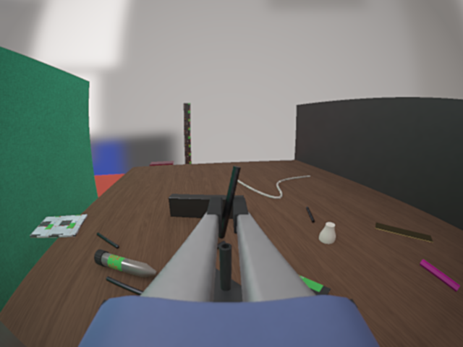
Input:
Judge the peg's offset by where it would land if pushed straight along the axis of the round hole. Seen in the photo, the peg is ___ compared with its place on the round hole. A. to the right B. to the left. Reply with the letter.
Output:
B
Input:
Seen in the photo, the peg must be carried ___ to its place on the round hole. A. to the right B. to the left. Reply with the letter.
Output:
A
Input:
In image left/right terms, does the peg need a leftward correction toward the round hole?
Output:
No
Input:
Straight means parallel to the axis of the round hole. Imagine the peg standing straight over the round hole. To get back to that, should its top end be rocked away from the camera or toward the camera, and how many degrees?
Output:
Toward the camera, 7 degrees.
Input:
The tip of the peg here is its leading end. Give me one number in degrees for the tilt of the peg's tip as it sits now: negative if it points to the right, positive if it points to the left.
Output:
+12°
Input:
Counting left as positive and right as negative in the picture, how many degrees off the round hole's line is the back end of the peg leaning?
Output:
-12°
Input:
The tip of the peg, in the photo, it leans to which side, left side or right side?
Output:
left
